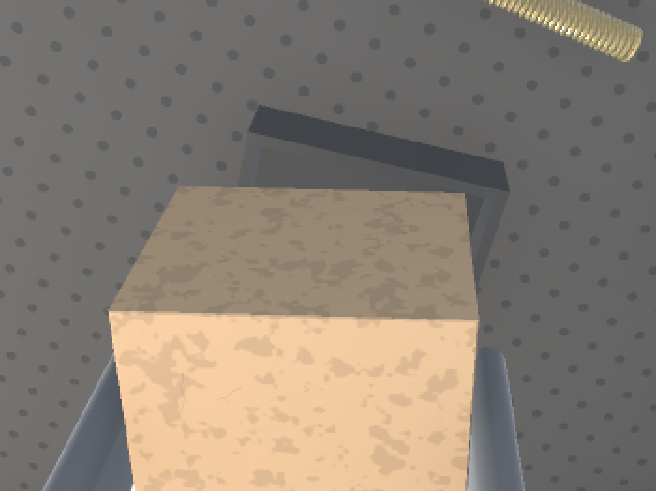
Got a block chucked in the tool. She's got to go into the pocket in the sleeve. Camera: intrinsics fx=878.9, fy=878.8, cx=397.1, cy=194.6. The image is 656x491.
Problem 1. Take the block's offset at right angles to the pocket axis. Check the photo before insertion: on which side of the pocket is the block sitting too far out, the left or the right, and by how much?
The left, 5 mm
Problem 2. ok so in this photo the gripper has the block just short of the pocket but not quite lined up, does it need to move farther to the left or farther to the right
farther to the right
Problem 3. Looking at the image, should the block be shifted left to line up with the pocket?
No
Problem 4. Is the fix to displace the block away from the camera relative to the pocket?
Yes
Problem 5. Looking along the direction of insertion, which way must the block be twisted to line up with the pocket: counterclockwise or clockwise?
clockwise
